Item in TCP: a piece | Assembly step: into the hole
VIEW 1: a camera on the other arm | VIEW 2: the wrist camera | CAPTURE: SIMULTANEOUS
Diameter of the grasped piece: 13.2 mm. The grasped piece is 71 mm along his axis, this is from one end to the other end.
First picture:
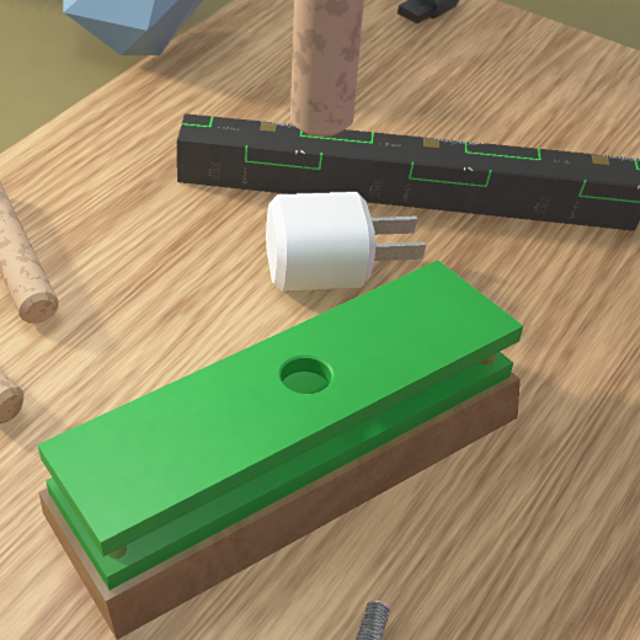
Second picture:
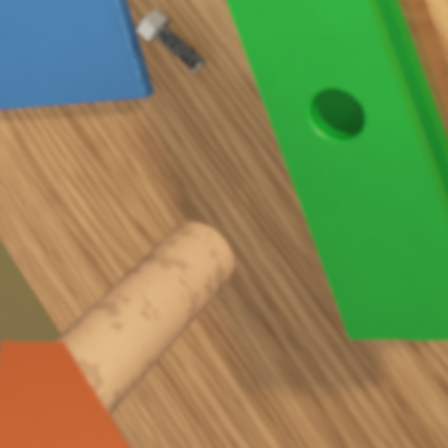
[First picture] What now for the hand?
It's lined up and straight, so slide it straight in.
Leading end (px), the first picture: (321,124)
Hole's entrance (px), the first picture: (306,374)
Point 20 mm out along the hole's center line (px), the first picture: (309,318)
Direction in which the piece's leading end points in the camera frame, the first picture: [0.04, 0.72, 0.69]
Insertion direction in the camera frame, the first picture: [0.04, 0.72, 0.69]
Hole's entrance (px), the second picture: (335,115)
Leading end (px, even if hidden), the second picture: (204,250)
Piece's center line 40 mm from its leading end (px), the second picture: (92,365)
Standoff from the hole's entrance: 75.3 mm
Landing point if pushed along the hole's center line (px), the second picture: (335,115)
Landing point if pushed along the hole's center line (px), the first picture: (306,374)
